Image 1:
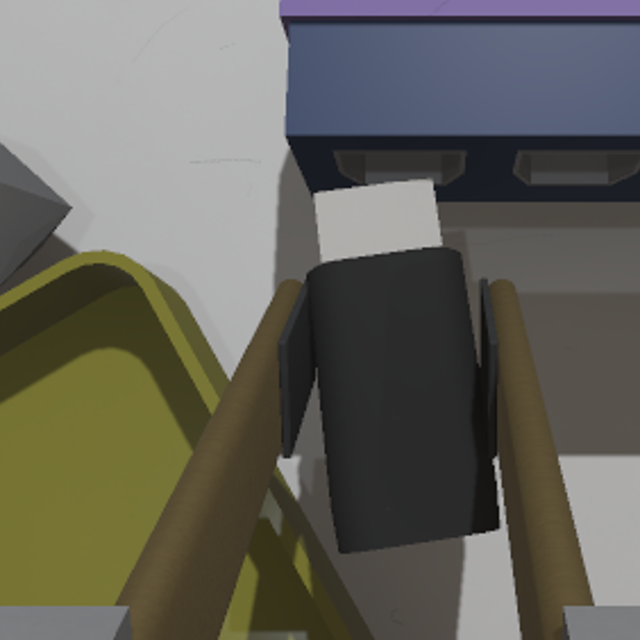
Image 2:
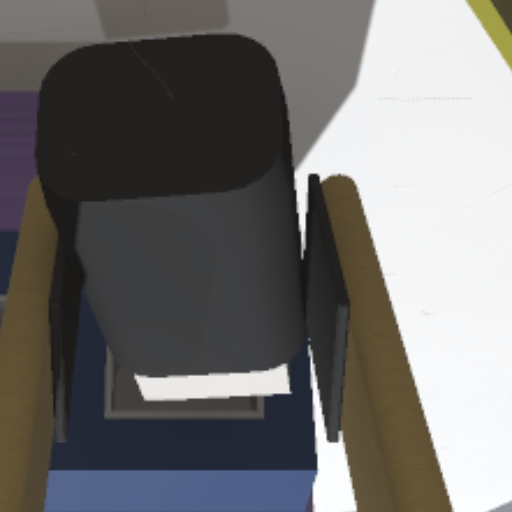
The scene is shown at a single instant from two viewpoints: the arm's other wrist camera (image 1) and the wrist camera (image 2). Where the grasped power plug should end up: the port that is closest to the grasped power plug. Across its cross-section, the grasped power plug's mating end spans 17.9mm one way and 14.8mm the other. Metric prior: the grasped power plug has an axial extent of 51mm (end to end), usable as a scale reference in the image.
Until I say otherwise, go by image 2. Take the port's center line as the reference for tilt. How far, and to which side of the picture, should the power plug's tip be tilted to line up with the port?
8° to the left
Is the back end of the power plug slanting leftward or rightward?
It slants leftward.
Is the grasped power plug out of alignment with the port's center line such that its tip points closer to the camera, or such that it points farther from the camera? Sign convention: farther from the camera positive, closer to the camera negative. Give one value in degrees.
1
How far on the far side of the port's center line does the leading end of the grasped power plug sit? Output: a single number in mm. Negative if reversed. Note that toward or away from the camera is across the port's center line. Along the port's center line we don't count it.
-0.2
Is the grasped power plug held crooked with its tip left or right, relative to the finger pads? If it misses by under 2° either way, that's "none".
Right
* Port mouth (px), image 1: (401,169)
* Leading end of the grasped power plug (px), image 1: (376,198)
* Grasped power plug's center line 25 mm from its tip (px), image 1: (396,356)
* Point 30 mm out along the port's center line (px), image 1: (399,358)
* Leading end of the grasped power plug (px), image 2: (215,342)
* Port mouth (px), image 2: (183,354)
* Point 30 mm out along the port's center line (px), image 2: (188,242)
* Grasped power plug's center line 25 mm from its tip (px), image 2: (192,248)
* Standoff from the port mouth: 5.1 mm
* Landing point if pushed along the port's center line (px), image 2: (214,358)
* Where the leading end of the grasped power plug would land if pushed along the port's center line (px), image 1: (376,168)
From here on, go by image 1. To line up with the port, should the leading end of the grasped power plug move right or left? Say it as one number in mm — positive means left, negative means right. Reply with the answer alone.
-4.0
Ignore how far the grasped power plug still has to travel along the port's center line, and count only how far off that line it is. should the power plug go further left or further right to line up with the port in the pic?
further right
